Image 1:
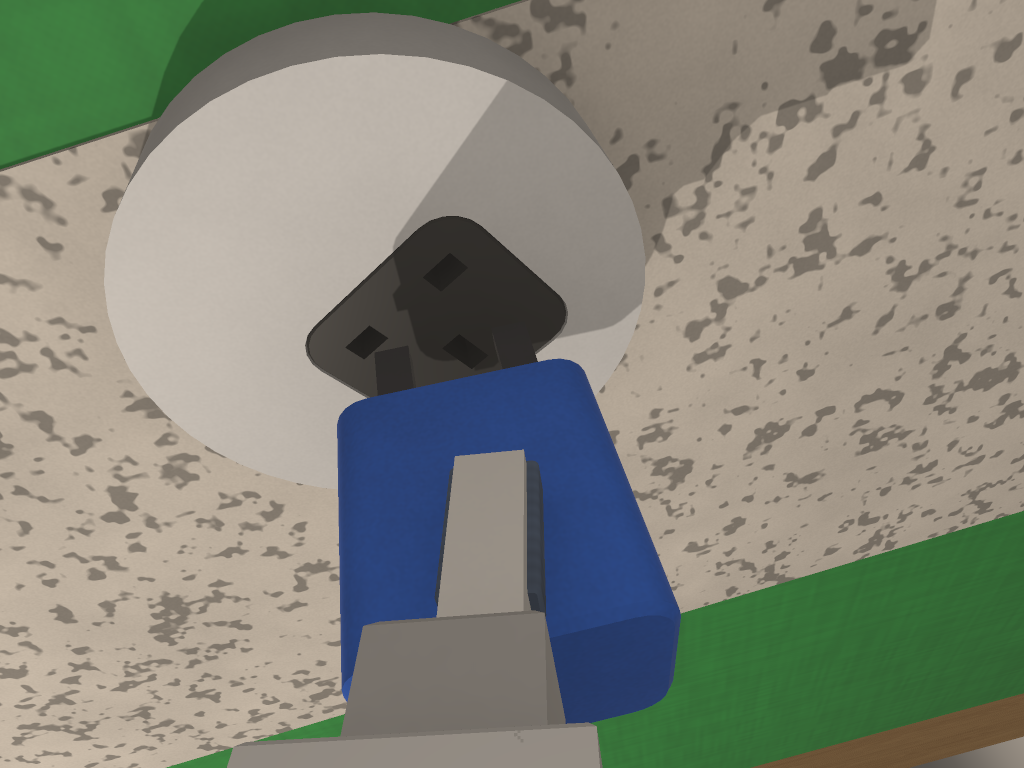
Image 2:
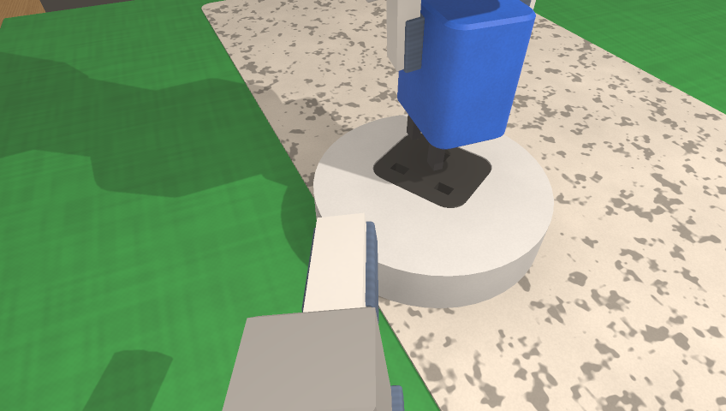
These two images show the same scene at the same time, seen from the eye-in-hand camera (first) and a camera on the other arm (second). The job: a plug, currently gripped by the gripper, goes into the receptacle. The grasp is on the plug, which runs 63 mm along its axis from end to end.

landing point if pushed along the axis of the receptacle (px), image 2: (440, 161)
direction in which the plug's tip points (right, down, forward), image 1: [-0.19, -0.67, 0.71]
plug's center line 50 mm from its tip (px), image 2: (460, 34)
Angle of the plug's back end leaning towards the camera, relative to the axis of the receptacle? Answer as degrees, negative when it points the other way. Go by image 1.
0
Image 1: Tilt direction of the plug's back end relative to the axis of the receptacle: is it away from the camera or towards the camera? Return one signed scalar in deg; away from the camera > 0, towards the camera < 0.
0
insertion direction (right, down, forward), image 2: [0.00, 0.71, 0.71]
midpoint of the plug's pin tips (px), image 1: (459, 379)
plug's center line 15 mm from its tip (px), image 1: (470, 434)
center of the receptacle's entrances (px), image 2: (432, 166)
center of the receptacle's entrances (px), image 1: (439, 333)
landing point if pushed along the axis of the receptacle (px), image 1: (453, 350)
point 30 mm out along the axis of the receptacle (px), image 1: (460, 443)
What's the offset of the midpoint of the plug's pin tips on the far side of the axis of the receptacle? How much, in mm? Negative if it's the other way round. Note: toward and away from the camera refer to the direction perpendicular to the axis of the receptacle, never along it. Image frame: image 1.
5.1
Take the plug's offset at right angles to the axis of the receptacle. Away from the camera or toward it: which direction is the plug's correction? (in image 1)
Toward the camera.
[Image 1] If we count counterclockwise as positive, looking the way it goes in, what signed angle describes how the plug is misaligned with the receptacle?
-35°
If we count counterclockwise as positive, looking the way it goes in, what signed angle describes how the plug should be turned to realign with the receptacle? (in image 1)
35°
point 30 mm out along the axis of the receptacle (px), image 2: (440, 108)
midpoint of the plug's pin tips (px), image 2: (443, 146)
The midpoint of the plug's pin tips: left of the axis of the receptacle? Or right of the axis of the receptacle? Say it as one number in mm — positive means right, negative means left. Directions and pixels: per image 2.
3.4
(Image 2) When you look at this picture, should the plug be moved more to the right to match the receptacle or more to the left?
left
